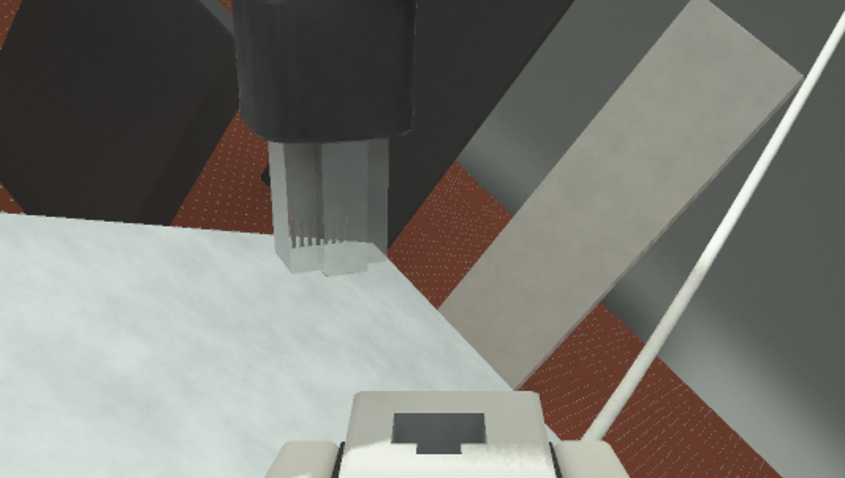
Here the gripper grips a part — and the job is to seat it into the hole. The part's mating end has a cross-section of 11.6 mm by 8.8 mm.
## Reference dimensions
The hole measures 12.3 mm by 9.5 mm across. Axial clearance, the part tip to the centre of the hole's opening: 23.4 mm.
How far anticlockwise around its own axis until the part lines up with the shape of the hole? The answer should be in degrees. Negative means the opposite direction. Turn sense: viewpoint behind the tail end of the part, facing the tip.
-26
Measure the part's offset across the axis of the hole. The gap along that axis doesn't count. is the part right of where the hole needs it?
no
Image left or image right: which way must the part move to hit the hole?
Image right
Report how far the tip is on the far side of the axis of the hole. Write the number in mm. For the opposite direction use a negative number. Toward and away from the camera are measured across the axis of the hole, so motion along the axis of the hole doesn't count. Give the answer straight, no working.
2
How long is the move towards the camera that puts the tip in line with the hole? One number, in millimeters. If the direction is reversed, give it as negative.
2
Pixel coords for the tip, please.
[331, 258]
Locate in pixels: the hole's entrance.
[439, 427]
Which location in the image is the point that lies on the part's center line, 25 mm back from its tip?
[325, 27]
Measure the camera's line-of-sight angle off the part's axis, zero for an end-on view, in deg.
68 deg
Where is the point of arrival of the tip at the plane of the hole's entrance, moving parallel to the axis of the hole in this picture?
[343, 422]
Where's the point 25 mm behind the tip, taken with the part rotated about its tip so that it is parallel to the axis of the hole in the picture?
[313, 26]
